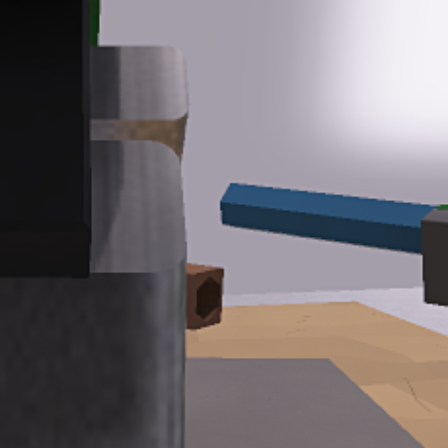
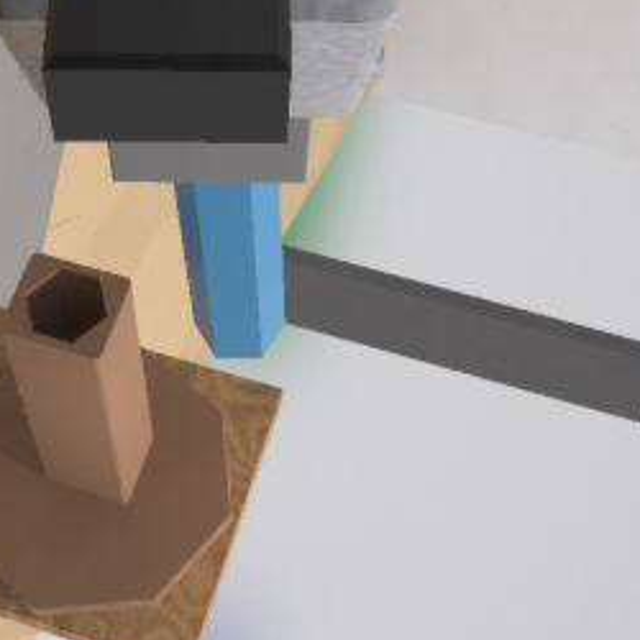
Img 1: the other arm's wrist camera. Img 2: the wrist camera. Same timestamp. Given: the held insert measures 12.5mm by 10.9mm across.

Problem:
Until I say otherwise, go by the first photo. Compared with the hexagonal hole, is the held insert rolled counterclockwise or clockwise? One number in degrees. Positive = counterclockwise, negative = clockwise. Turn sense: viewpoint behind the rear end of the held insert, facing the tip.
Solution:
17

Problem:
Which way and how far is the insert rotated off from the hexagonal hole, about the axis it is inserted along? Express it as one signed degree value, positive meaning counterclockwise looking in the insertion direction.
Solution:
+17°

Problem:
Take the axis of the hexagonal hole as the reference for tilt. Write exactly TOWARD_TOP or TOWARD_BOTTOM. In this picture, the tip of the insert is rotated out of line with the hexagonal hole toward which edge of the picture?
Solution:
TOWARD_TOP

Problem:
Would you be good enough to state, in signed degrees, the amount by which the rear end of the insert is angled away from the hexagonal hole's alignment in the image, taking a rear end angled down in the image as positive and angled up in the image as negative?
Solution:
+2°

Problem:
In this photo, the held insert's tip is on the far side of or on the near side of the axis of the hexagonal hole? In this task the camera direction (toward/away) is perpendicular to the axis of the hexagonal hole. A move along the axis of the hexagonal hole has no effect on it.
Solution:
near side

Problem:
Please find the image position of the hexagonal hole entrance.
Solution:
[208, 298]

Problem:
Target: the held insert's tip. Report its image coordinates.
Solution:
[232, 205]

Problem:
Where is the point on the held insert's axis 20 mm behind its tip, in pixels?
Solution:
[301, 214]

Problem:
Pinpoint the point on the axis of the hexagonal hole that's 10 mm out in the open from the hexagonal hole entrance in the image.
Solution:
[239, 304]

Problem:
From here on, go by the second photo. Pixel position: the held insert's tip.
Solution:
[239, 323]

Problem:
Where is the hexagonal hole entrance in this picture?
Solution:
[65, 304]

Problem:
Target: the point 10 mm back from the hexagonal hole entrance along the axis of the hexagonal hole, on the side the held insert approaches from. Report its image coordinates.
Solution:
[57, 270]

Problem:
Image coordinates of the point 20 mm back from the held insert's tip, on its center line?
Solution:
[232, 247]

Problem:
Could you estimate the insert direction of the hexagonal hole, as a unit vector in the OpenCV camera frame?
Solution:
[0.04, 0.51, 0.86]

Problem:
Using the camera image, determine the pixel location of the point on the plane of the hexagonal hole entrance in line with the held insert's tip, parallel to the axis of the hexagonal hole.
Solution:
[239, 345]

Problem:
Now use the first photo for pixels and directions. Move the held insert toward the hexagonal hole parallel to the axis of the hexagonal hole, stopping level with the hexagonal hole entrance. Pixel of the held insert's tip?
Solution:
[210, 203]
